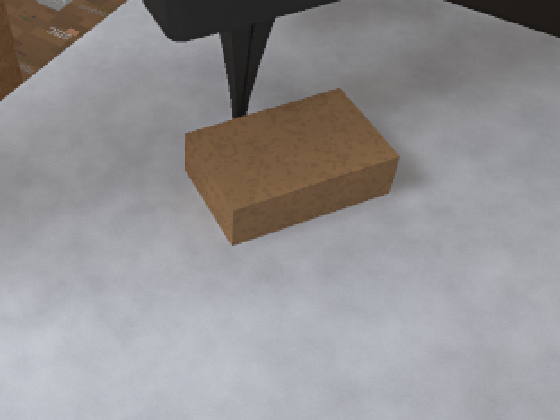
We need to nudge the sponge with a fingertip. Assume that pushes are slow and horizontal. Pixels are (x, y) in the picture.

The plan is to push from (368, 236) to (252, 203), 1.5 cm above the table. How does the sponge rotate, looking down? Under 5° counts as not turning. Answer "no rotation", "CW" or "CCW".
CW
